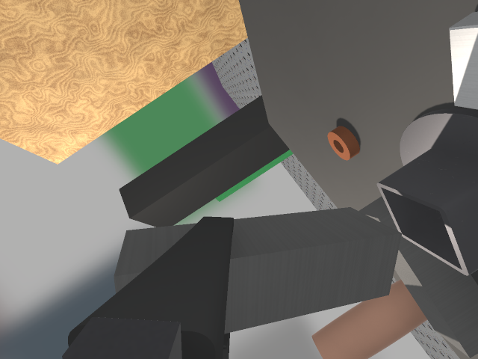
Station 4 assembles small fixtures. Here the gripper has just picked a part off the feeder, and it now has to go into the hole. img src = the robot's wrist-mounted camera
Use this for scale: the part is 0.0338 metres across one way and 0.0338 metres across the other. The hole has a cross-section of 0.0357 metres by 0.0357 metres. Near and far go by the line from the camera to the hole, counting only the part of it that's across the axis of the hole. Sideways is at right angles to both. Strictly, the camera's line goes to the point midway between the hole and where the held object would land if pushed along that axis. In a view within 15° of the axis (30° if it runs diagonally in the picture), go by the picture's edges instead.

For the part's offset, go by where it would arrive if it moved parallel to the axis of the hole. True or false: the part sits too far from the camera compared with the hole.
True
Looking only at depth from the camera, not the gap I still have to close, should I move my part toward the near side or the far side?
Toward the near side.
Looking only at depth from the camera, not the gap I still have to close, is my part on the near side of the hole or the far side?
It's on the far side.
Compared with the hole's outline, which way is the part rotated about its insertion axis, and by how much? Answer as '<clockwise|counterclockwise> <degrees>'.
clockwise 2.9
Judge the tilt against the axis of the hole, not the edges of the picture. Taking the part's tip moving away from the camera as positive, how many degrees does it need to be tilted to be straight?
-30.6°
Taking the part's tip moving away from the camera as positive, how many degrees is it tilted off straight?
30.6°
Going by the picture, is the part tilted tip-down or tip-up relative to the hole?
tip-down
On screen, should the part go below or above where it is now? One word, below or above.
below
